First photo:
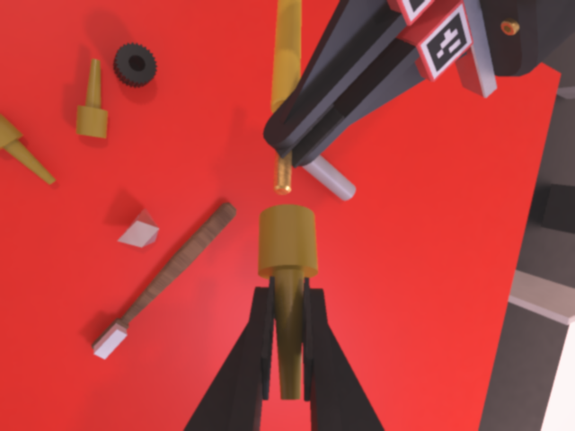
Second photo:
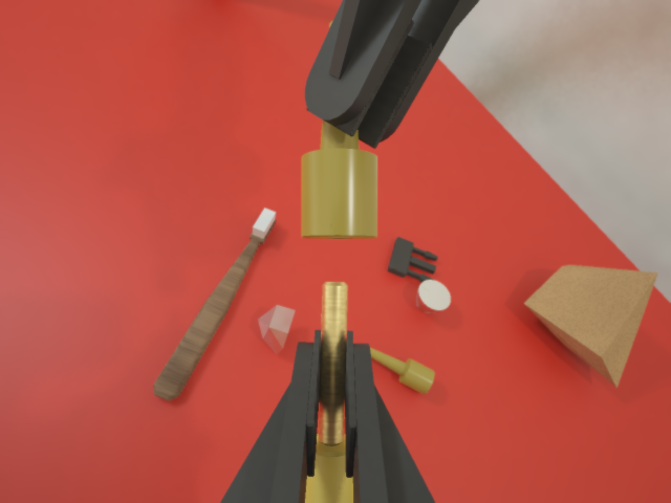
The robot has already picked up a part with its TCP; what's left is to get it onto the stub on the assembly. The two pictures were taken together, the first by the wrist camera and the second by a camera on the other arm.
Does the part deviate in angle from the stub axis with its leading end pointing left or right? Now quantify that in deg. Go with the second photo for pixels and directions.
Right, 1°
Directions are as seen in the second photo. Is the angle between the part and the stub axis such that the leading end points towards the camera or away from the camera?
Away
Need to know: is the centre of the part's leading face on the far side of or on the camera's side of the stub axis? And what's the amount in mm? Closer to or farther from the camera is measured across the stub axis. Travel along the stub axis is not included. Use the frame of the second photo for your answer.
Camera's side, 2.8 mm
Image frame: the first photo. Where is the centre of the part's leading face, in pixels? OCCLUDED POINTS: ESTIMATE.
[286, 216]
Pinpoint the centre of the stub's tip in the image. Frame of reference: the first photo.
[281, 191]
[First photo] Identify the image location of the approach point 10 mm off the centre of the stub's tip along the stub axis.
[280, 220]
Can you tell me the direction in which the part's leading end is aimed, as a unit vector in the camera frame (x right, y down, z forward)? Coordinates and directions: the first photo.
[-0.02, -0.89, 0.45]
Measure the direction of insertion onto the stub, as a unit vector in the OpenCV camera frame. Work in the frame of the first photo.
[0.02, -0.90, 0.44]
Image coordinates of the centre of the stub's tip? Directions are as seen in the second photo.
[335, 282]
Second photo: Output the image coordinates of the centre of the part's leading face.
[339, 238]
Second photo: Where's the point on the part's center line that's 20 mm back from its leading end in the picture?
[339, 145]
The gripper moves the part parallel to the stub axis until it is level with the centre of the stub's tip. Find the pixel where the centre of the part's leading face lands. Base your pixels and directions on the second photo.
[338, 282]
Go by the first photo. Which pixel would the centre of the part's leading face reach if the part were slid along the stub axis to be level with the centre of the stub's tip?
[287, 188]
